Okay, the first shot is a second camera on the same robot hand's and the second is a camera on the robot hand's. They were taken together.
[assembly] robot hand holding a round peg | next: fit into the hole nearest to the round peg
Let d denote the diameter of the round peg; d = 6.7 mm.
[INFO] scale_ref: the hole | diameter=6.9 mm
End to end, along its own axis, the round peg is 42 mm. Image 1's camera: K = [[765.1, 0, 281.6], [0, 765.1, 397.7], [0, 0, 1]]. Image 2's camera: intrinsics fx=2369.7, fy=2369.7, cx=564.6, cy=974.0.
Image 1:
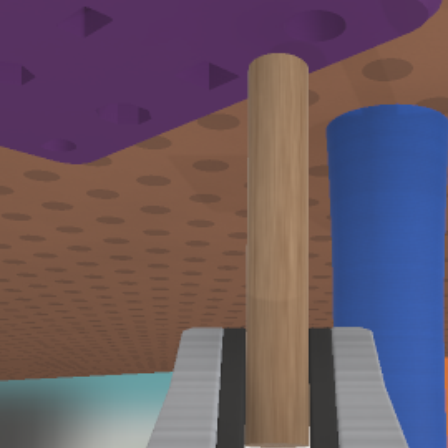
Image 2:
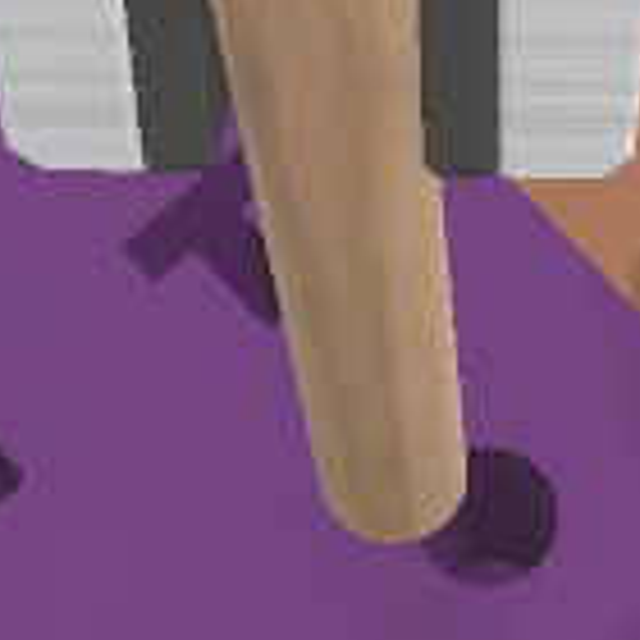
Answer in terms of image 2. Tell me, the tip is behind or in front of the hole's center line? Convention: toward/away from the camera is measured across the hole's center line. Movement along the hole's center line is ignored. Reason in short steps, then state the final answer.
Image 2: tip at (393, 475), hole at (485, 516)
Image 1: tip at (278, 70), hole at (314, 26)
Let g be the gap along the axis, d the offset away from image 2's camera, and s the offset to the right in image 2
s ≈ -4.0 mm
In image 2 it looks 2.2 mm out along the axis: 0.32 g + 0.94 d + 0.05 s = 2.2
In image 1 it looks 4.3 mm out along the axis: 0.89 g - 0.46 d - 0.05 s = 4.3
Solving: g = 5.0 mm, d = 0.8 mm
=> Behind
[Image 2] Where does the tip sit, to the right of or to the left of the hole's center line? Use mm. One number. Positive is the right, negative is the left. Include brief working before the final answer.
Tip at (393, 475), hole at (485, 516)
Gap along the axis ≈ 5.0 mm
Pushed straight in, it lands at (400, 512)
Its miss has a component of 83.4 px to the left
Scale that way ≈ 21.02 px/mm
Offset = 83.4 / 21.02 = 4.0 mm
=> -4.0
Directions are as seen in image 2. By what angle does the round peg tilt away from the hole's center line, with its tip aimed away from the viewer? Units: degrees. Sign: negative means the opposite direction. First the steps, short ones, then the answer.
Tip at (393, 475)
30 mm back along its center line: (329, 72)
If it were straight, that would be at (330, 161)
The difference has a component of 91.4 px away from the viewer
At about 28.42 px/mm, that's 91.4 / 28.42 = 3.2 mm
Its tail end leans asin(3.2 / 30) = 6° that way, so its tip points toward the viewer
=> -6
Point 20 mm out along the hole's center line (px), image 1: (315, 205)
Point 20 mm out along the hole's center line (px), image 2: (470, 349)
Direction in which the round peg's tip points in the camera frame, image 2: [0.00, 0.24, 0.97]
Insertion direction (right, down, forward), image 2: [0.00, 0.14, 0.99]
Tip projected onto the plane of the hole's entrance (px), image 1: (278, 25)
